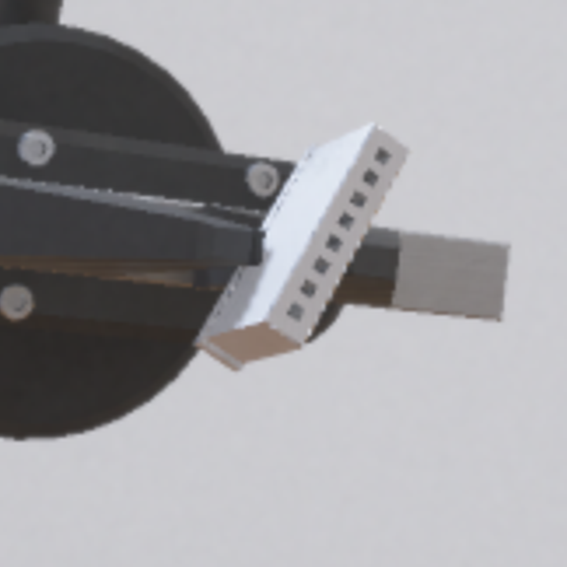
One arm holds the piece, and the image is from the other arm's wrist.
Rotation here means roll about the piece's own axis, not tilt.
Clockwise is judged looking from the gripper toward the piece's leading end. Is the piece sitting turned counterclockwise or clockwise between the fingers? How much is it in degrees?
28 degrees counterclockwise
